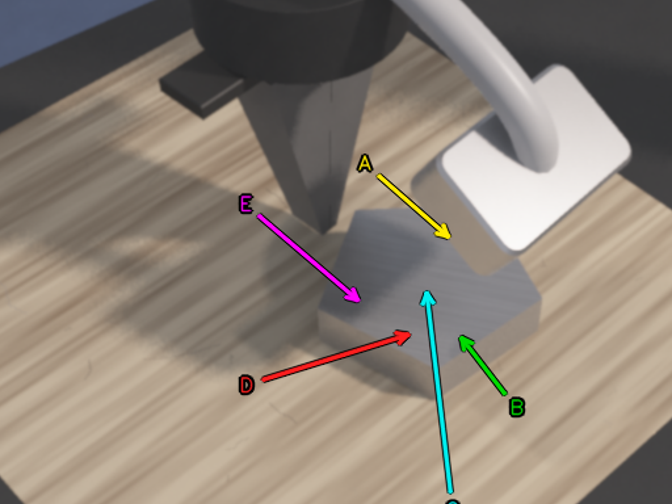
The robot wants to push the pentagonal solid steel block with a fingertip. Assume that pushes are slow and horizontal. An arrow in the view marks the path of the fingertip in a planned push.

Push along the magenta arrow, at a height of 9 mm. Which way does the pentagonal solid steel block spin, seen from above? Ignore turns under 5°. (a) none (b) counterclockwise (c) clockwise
b
